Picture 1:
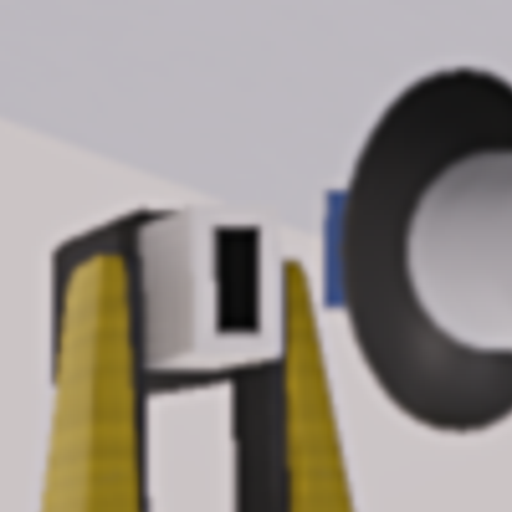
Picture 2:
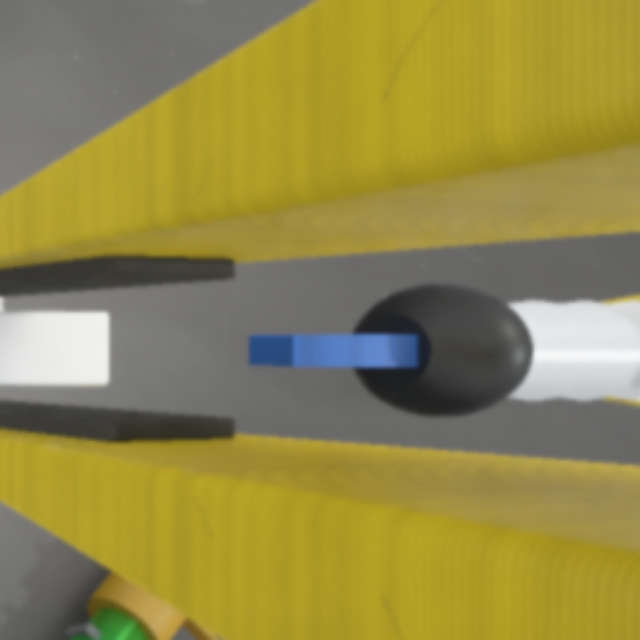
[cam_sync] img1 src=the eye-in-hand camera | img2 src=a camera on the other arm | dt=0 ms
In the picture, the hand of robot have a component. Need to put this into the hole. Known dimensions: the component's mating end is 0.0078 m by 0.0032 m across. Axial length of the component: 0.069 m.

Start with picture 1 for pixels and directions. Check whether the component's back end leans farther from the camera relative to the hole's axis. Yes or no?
no
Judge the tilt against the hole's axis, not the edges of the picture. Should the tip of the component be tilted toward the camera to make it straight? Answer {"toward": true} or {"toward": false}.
{"toward": true}
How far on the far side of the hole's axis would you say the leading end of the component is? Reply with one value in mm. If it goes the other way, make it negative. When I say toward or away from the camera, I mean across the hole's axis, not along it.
0
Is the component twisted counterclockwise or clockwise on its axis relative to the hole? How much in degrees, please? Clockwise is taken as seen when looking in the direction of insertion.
0°
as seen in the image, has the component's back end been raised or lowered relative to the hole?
it's been lowered.
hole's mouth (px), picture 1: (237,280)
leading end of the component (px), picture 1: (345,249)
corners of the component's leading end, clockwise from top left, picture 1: (323,189), (369,190), (367,308), (321,308)
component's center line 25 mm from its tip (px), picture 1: (498,251)
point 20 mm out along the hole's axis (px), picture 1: (327,253)
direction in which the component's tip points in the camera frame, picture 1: [-0.33, -0.01, 0.94]
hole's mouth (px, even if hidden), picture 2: (74,348)
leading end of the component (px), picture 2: (270,350)
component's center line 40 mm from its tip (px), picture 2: (600,350)
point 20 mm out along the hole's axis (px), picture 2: (245,348)
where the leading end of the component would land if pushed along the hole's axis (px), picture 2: (74,350)
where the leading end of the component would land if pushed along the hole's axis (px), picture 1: (240,280)
